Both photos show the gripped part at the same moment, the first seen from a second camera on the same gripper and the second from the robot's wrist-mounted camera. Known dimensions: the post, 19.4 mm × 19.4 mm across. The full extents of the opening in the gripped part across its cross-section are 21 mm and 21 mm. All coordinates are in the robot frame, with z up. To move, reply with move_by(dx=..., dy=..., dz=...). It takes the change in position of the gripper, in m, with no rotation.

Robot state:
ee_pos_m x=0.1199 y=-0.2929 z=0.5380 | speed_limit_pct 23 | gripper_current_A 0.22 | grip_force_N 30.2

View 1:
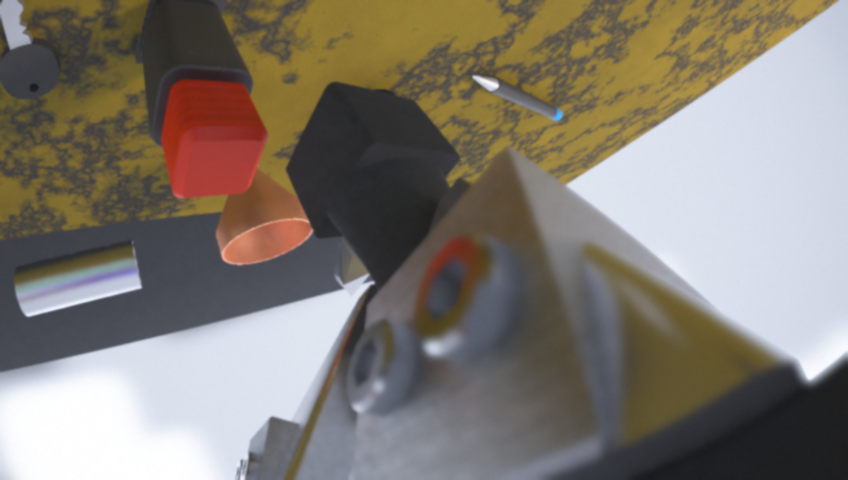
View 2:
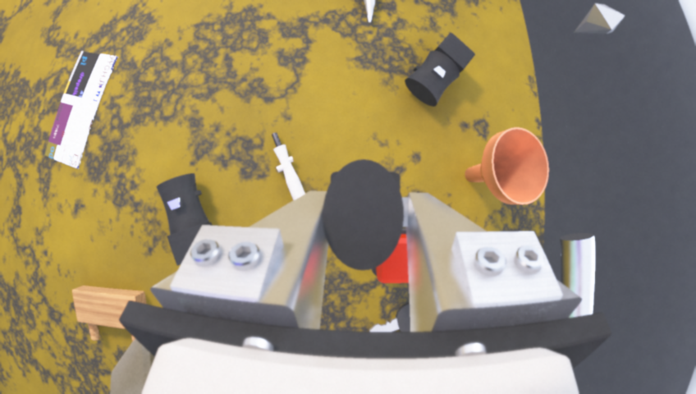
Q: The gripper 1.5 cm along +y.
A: move_by(dx=0.0000, dy=0.0150, dz=0.0000)
